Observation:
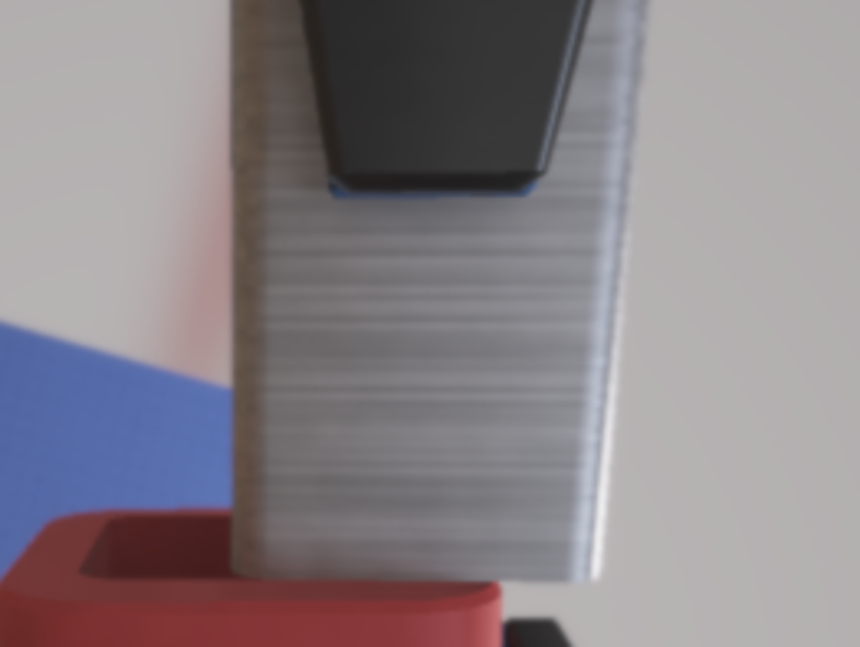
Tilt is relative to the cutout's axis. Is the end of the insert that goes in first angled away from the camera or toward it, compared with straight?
away
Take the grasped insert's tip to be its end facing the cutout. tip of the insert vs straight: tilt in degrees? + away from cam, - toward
+2°
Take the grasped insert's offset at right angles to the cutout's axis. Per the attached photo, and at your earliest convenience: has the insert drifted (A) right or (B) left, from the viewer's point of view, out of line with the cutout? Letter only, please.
A
